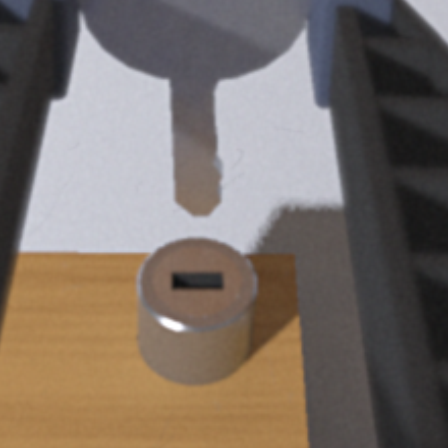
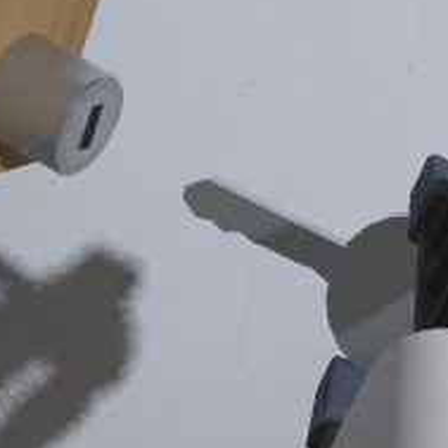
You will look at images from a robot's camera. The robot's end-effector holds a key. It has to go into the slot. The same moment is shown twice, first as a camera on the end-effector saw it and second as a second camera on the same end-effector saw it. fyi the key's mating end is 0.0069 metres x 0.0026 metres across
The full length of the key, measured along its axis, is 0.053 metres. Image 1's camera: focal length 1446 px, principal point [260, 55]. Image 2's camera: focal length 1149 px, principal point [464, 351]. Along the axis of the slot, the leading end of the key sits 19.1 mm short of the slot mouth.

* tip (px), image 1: [200, 209]
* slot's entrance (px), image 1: [197, 281]
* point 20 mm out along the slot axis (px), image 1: [201, 188]
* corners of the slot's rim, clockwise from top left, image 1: [170, 271], [223, 272], [223, 290], [170, 290]
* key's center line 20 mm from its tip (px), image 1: [198, 103]
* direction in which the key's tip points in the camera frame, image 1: [-0.01, 0.74, 0.67]
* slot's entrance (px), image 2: [90, 127]
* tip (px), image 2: [188, 190]
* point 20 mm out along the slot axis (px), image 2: [202, 188]
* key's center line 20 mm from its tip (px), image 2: [305, 248]
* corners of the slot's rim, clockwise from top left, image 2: [92, 106], [104, 103], [89, 147], [77, 150]
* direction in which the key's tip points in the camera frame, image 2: [-0.89, -0.45, 0.07]
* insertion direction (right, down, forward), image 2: [-0.87, -0.49, 0.05]
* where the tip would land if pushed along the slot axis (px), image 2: [79, 130]
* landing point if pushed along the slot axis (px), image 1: [197, 297]
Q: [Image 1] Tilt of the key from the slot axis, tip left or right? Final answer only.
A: right
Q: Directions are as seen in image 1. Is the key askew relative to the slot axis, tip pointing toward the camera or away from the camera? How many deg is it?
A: 0°
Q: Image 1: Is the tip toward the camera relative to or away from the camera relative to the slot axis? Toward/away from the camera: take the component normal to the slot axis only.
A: toward
